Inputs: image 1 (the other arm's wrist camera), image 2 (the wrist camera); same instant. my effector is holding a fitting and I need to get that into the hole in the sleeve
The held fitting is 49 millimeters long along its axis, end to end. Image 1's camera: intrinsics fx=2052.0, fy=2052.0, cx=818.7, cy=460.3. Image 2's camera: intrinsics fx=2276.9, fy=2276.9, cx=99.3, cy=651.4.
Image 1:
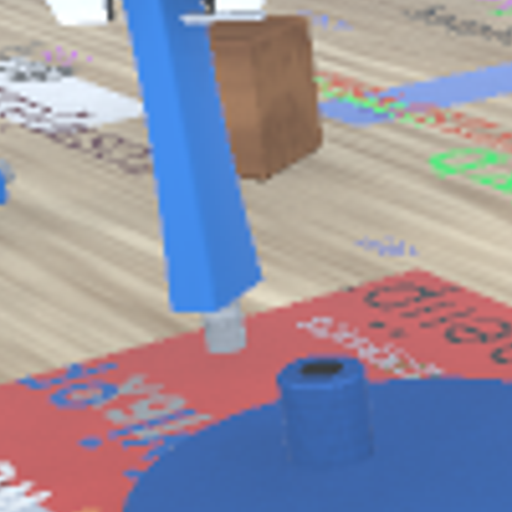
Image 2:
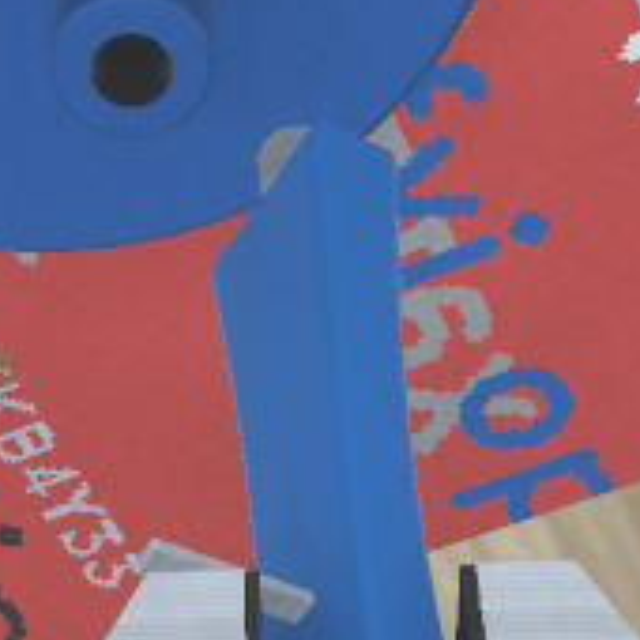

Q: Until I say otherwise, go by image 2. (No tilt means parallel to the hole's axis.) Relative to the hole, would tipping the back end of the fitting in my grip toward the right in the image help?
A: No

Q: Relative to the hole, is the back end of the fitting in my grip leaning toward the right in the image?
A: Yes

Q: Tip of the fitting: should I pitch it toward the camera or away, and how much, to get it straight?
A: Away, 3°

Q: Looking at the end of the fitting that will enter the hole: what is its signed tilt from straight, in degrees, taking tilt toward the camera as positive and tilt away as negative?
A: 3°

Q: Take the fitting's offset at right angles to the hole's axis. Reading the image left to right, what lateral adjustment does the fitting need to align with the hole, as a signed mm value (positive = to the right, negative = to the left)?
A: -8.3 mm

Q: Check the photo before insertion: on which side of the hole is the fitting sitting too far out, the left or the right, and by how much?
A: The right, 8.3 mm

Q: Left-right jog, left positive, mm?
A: 8.3 mm

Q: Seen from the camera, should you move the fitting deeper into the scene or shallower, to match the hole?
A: Shallower

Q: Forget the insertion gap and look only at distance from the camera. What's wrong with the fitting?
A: Too far from the camera.
